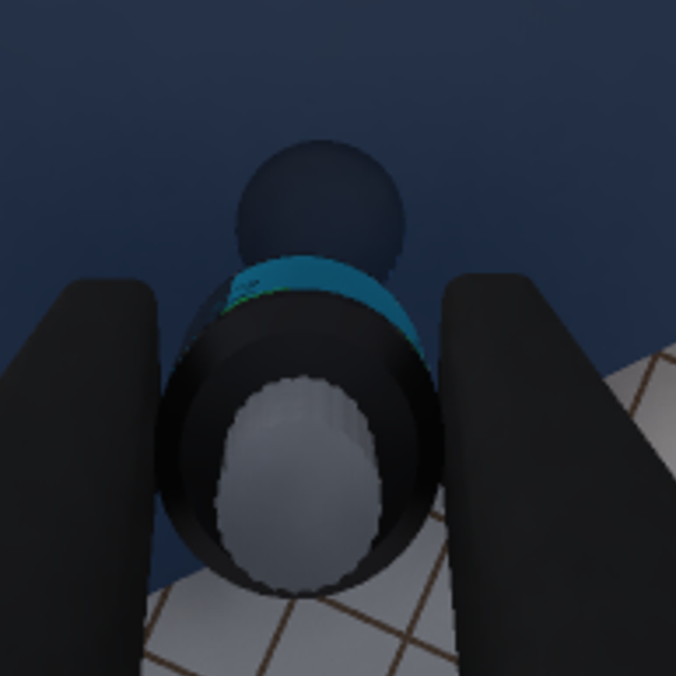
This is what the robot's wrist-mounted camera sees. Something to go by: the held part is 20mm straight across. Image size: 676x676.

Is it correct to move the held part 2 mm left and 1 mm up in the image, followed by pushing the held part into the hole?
Not yet. That move goes the wrong way. Shift the held part 2 mm right and 1 mm up in the image. Then push it straight in.
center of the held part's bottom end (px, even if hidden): x=300, y=376
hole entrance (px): x=320, y=226
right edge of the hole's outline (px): x=405, y=226
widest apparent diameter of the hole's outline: 174 px
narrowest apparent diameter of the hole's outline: 169 px
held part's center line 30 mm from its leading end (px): x=299, y=476
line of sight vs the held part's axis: 12°
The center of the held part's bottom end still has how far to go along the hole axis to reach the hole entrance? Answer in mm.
Hard to tell when looking along the axis: roughly 60 to 82 mm. A side view would settle it.
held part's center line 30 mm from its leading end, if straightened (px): x=298, y=486
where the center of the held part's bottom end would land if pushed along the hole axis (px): x=303, y=238
